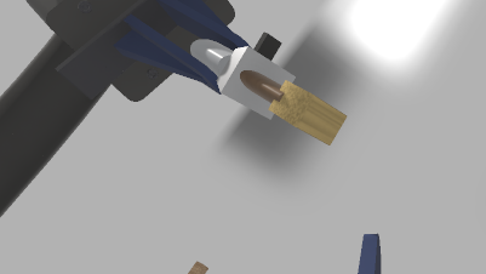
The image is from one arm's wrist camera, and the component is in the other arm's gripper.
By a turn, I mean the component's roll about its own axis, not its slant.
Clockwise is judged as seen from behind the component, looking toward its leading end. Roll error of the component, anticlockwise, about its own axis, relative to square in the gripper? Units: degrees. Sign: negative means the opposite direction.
-18

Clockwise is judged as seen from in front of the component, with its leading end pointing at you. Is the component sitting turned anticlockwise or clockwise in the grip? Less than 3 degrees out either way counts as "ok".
Anticlockwise

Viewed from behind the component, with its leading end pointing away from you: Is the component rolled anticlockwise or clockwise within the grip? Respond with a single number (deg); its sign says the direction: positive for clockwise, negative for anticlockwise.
+18
